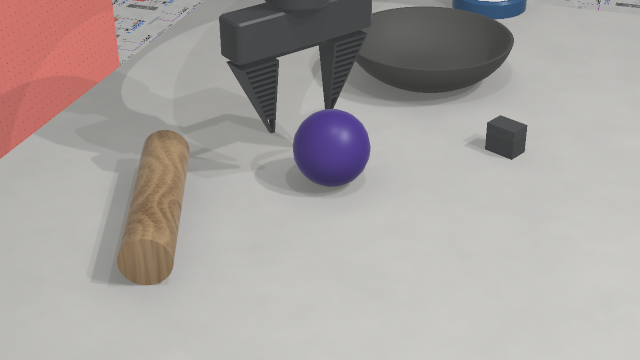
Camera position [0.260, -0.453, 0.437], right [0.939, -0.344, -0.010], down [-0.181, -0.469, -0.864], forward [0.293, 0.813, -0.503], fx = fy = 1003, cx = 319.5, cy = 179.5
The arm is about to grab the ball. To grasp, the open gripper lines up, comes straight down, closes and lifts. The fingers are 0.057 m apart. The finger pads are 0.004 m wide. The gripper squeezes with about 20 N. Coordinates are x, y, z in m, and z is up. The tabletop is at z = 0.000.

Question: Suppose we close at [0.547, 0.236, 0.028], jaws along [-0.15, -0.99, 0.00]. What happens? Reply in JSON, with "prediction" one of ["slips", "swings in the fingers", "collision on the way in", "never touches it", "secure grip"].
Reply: {"prediction": "collision on the way in"}
